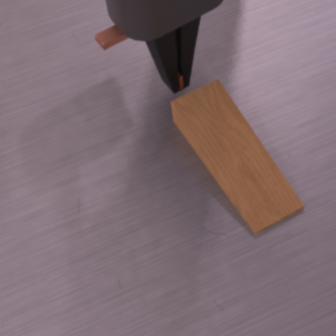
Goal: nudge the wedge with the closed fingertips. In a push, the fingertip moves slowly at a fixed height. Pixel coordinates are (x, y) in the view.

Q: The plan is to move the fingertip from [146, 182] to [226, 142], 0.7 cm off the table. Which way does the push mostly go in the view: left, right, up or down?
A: right

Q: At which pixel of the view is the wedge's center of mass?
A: [225, 142]

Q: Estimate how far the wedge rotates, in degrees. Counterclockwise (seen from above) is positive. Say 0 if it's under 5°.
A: 0
